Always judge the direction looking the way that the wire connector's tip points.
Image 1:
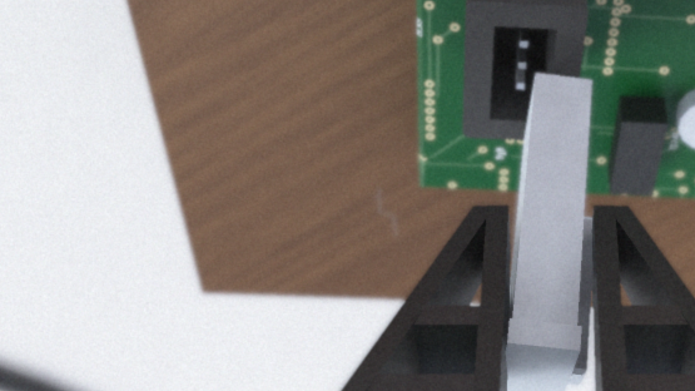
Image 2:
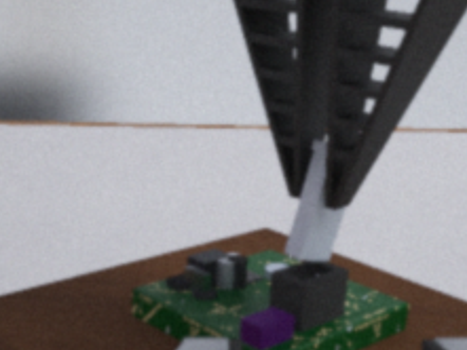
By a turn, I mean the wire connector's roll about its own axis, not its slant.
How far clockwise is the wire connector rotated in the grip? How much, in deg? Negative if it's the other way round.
7
